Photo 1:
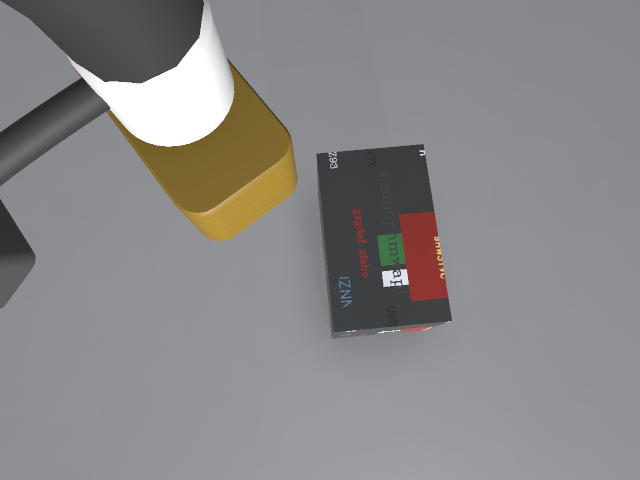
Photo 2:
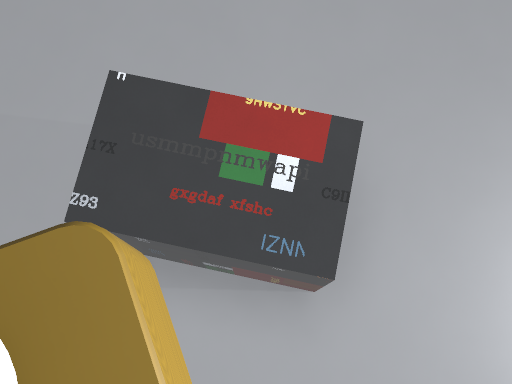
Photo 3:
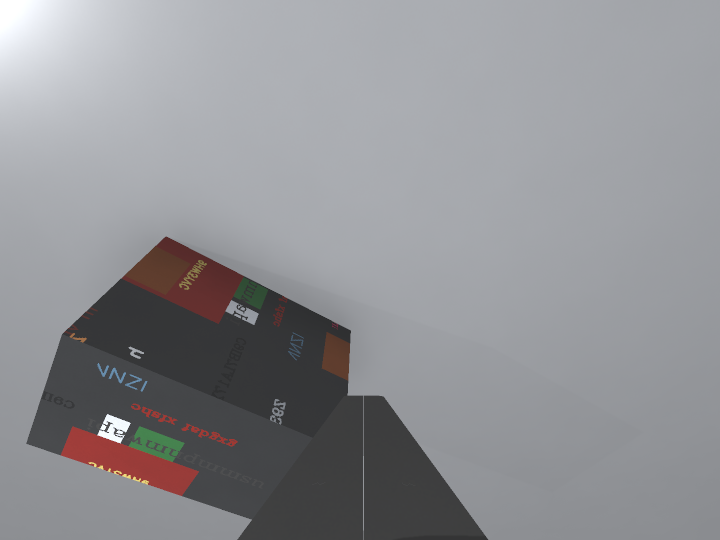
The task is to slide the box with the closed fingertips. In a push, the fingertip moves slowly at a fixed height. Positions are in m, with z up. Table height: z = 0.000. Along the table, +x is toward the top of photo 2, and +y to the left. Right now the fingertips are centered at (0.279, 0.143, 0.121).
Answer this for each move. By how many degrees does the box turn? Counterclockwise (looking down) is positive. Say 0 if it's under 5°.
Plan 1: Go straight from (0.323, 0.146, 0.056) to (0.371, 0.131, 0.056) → -27
